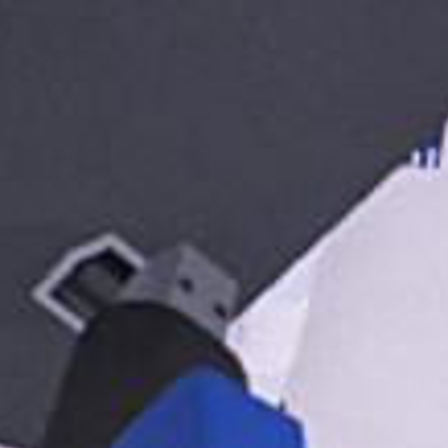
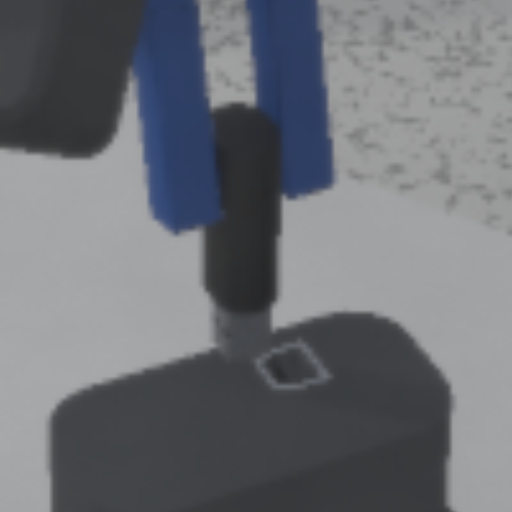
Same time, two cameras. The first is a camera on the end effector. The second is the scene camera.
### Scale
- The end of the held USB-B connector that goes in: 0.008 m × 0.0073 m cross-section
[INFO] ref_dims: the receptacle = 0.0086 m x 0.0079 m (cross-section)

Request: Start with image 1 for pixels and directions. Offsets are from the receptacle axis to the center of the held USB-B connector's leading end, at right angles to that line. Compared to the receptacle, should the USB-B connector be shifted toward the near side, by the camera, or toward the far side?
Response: Toward the far side, 5.9 mm.

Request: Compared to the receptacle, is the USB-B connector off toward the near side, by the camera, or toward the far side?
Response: Toward the near side, 5.9 mm.

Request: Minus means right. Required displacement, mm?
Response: 6.0 mm

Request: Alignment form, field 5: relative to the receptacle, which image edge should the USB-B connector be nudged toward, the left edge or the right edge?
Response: Left edge
